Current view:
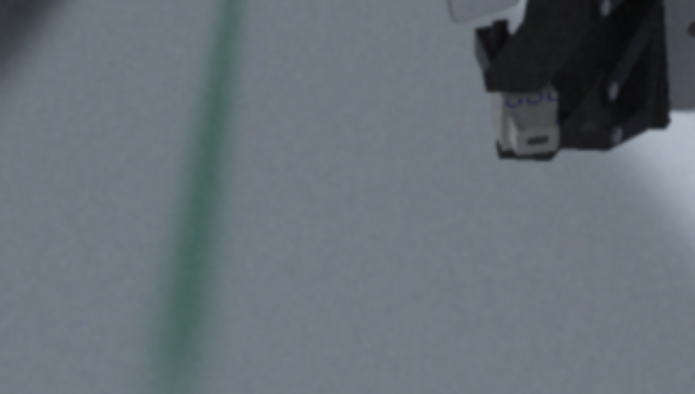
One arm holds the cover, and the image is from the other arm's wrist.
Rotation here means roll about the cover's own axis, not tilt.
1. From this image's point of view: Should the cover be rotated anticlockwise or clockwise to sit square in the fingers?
Anticlockwise

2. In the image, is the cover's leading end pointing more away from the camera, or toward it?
Toward

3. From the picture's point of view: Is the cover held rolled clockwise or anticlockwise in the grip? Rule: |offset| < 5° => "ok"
Clockwise
